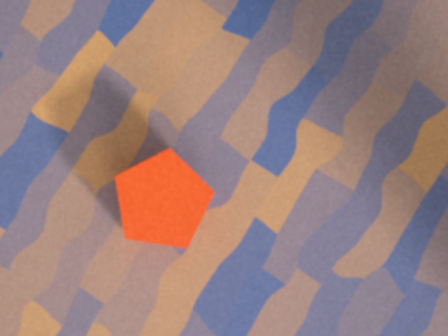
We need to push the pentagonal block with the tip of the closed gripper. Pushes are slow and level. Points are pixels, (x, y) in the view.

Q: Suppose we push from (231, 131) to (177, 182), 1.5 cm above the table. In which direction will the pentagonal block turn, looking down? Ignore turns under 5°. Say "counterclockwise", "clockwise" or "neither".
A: neither
